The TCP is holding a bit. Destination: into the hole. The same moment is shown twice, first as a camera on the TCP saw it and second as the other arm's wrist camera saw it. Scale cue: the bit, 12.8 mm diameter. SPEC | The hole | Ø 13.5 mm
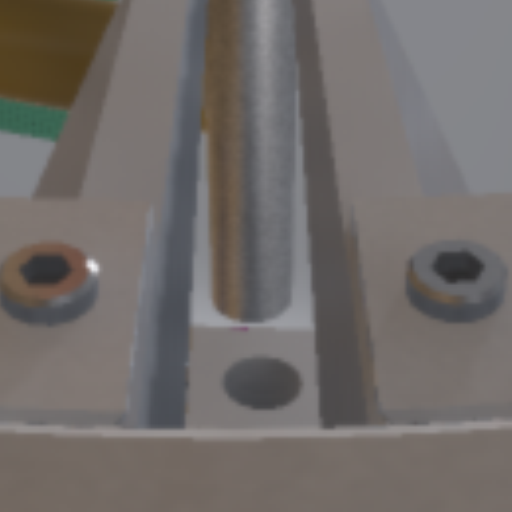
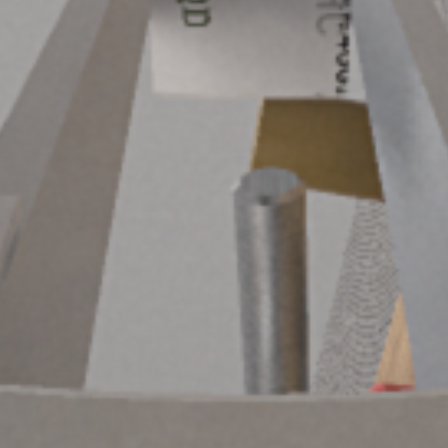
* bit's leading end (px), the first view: (251, 302)
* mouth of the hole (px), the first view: (262, 382)
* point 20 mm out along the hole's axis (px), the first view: (268, 293)
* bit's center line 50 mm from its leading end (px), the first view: (250, 25)
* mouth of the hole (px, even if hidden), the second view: (254, 71)
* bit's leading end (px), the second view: (268, 181)
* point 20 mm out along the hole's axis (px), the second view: (253, 176)
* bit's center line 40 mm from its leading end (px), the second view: (276, 363)
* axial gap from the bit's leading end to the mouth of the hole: 20 mm
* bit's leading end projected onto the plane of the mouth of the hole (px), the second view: (269, 75)
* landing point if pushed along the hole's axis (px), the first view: (247, 390)

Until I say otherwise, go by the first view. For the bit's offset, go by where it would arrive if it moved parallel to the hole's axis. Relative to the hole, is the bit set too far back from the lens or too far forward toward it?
Too far forward toward the lens, 2 mm.

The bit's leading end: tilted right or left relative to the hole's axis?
right

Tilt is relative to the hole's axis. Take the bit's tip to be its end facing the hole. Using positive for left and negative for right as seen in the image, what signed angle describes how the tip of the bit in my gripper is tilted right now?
-2°

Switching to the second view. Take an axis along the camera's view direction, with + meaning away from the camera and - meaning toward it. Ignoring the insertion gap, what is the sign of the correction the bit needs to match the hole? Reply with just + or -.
+

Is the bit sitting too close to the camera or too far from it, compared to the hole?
Too close
